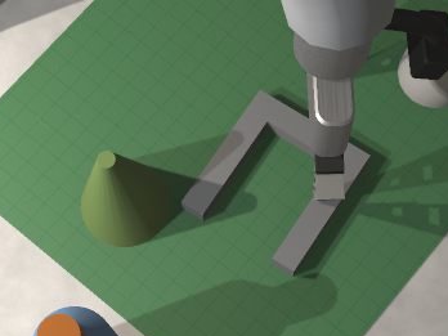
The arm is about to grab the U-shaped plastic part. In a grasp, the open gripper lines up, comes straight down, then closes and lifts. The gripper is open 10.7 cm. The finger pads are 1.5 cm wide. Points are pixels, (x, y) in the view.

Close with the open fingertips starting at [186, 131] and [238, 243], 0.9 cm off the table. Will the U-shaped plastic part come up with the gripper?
Yes.
